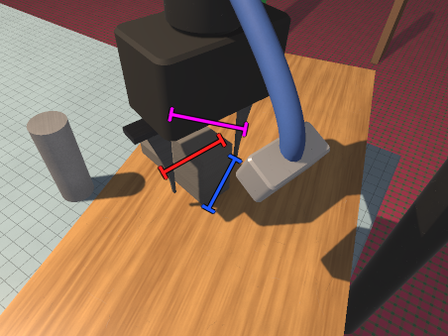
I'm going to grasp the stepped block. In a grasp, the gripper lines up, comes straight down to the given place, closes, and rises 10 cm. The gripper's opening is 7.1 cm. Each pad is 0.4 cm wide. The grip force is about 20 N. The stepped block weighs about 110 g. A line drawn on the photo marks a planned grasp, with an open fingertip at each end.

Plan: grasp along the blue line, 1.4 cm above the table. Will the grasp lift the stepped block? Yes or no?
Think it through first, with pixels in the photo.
Open fingertips: (208, 208) and (235, 158)
Way in: clear.
The fingers overlap it by 4.6 cm from their tips.
They meet a corner or a slope.
That's too steep for friction to hold.
Answer: No
